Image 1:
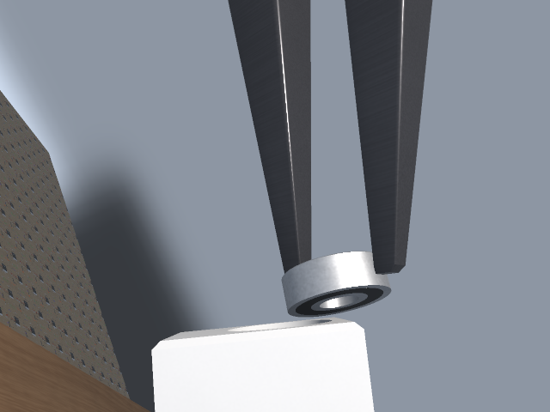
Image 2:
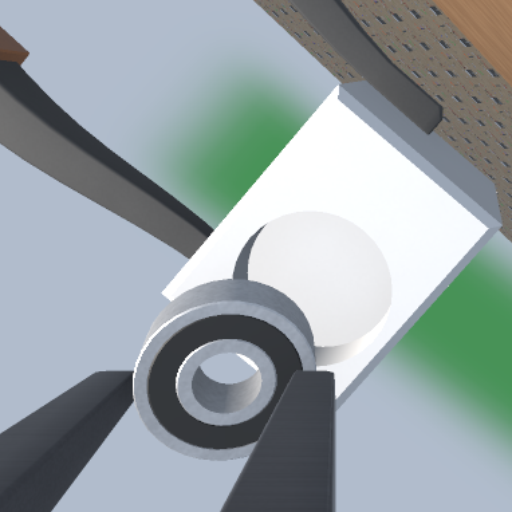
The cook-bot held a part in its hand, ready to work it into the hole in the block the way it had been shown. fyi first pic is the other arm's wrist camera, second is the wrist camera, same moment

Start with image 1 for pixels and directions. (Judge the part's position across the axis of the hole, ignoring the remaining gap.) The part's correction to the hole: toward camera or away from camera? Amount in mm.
Away from camera, 1.9 mm.
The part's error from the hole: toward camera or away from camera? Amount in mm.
Toward camera, 1.9 mm.
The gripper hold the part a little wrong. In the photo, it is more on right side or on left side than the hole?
Right side
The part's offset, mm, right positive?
17.8 mm
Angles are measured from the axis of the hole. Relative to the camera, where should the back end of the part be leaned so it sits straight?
Toward the camera
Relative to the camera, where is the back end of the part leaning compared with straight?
Away from the camera
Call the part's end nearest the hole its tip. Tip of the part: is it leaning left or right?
Right.
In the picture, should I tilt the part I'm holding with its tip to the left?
Yes
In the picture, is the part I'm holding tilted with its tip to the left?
No
